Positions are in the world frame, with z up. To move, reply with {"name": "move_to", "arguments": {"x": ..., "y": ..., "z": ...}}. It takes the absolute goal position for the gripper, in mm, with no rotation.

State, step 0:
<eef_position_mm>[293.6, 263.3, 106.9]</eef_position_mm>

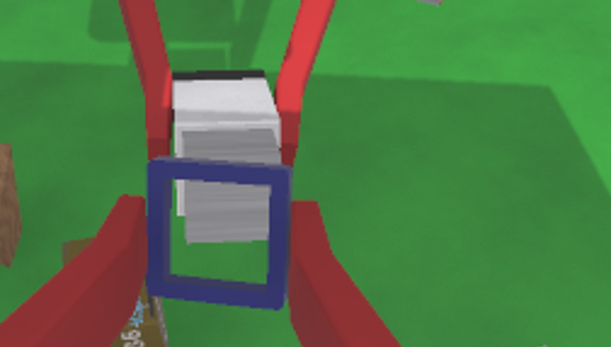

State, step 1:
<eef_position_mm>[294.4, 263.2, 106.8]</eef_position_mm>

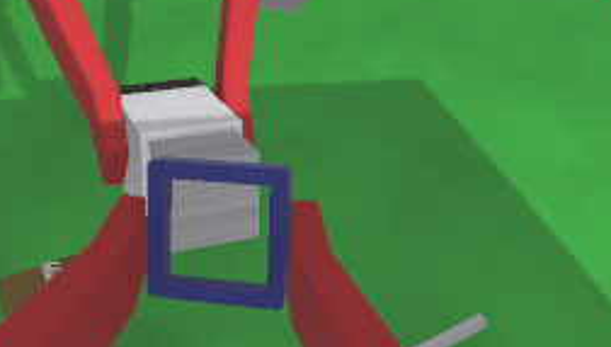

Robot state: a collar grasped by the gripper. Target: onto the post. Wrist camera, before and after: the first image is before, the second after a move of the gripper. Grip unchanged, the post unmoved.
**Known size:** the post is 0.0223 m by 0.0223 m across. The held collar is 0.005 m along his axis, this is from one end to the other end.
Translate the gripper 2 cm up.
{"name": "move_to", "arguments": {"x": 294.4, "y": 263.2, "z": 126.8}}
